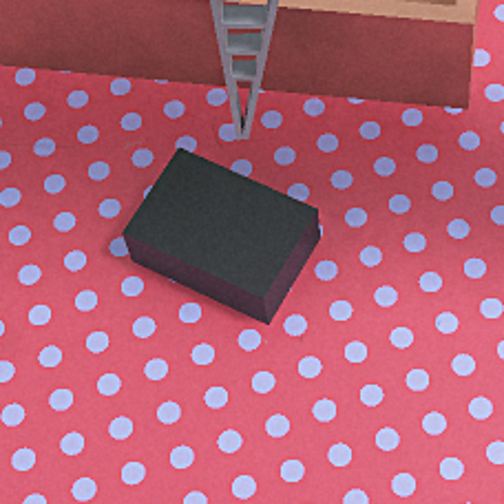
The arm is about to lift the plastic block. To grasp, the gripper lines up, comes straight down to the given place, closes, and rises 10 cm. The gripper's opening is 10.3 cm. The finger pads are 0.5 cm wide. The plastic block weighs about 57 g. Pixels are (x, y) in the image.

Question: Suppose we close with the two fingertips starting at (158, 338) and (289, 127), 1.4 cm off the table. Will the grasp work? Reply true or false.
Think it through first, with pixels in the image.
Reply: Way in: clear.
The fingers overlap it by 1.1 cm from their tips.
Width at the pads: 4.1 cm
Once gripped, the pads press on it head-on.
Weight: about 57 g
Center of mass: (223, 235), 0.0 cm horizontally from the middle of where it's gripped
The pads can hold that.
Answer: true
